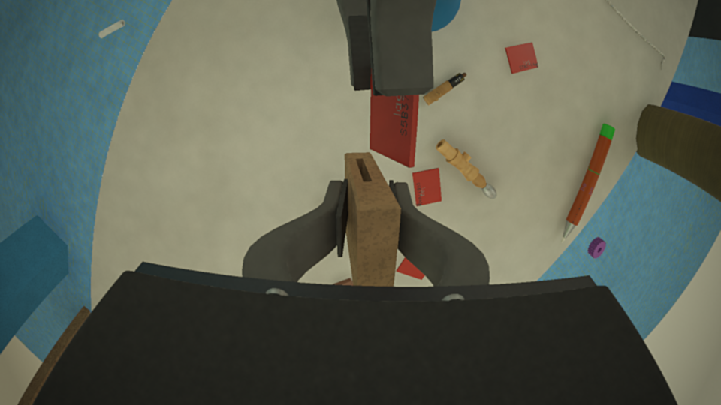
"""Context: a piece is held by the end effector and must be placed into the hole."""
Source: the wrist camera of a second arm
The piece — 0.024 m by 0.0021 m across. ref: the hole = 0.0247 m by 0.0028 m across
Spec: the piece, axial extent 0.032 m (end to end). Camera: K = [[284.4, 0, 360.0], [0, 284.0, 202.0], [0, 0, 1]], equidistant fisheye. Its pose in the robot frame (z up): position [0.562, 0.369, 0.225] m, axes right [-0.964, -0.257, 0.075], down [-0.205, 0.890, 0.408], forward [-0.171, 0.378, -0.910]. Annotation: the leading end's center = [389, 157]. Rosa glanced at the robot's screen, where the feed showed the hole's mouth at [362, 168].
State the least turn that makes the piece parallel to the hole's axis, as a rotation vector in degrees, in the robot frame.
[0, 0, 0]
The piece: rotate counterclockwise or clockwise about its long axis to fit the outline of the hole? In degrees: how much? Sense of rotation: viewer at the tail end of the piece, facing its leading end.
Clockwise, 22°
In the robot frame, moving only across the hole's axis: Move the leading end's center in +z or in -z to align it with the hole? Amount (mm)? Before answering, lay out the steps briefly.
Move right ≈ -9.2 mm, along [-0.96, -0.25, 0.13]
Move away from the camera ≈ 1.6 mm, along [-0.12, -0.06, -0.99]
z: -9.2 × 0.13 + 1.6 × -0.99 = -2.8 mm
=> -z, 2.8 mm
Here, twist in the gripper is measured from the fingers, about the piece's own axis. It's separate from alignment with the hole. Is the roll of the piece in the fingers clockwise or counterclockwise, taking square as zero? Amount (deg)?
Counterclockwise, 15°
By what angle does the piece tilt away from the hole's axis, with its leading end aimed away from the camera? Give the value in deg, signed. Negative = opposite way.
0
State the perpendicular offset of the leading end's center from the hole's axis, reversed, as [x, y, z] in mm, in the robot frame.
[8.6, 2.2, -2.8]
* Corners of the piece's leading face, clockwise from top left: [369, 149], [374, 148], [414, 167], [408, 168]
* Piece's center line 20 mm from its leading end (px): [392, 98]
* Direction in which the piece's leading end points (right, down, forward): [-0.01, 0.90, 0.44]
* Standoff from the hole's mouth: 4.9 mm
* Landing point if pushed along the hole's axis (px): [389, 171]
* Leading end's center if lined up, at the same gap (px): [363, 155]
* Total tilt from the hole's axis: 0°
